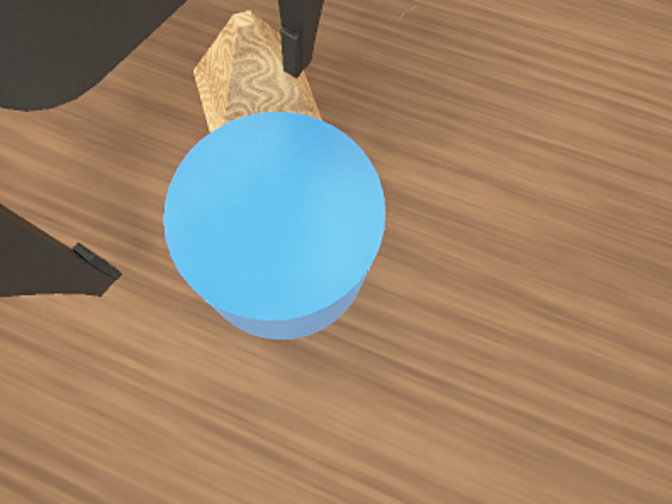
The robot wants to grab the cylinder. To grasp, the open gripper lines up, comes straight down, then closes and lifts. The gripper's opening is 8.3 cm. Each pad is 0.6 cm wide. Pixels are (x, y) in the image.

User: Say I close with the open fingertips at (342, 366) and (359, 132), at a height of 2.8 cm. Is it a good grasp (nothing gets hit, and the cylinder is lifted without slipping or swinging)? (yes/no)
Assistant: no
